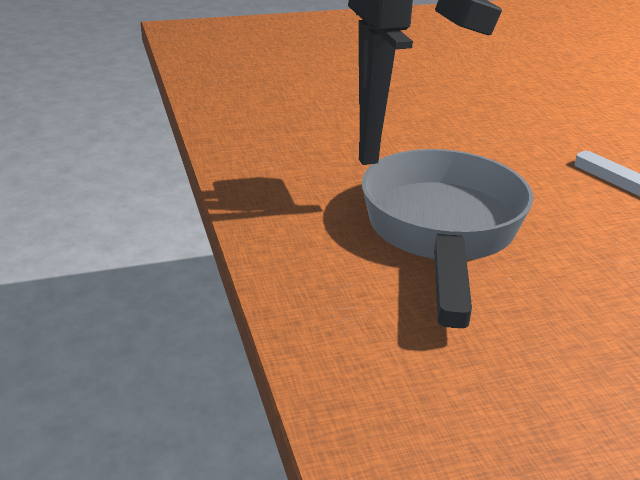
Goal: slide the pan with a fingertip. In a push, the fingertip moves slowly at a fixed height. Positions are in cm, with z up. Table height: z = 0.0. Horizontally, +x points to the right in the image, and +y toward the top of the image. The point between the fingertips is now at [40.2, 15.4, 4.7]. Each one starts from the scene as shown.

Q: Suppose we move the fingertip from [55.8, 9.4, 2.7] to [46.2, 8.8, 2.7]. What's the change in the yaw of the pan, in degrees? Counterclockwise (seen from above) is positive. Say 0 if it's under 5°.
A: -37

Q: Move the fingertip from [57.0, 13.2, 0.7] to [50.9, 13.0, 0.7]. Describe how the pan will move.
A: It slides along with almost no turn.

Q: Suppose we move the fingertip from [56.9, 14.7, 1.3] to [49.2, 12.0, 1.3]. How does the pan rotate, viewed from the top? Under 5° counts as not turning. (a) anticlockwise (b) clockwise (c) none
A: b

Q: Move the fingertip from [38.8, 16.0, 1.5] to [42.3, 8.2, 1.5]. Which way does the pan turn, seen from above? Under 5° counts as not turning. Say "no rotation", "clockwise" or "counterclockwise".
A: counterclockwise

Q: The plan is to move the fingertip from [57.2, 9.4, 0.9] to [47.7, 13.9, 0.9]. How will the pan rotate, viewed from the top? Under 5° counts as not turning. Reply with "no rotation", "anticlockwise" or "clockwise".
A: anticlockwise

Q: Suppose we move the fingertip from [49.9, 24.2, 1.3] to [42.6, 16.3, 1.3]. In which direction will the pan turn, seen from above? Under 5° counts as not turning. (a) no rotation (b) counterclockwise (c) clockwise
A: b
